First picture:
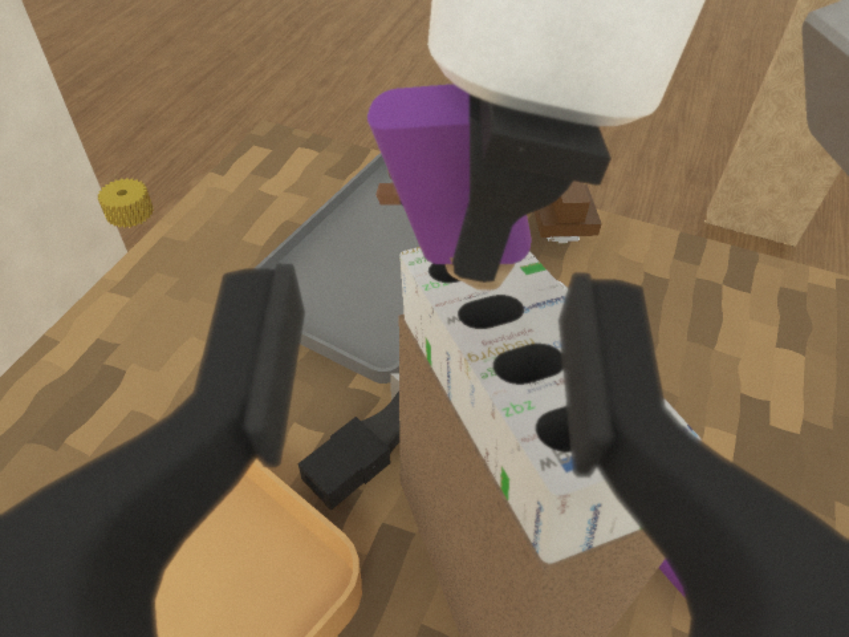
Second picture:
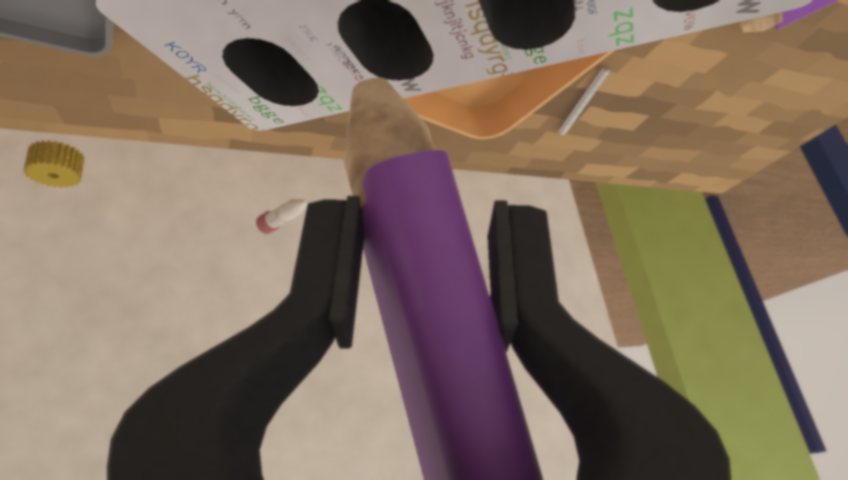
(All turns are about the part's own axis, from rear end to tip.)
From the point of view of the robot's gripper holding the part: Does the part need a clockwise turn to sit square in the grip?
no
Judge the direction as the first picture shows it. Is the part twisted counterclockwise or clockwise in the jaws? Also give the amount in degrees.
clockwise, 14°
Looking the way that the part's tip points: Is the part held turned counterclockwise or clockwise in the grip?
clockwise
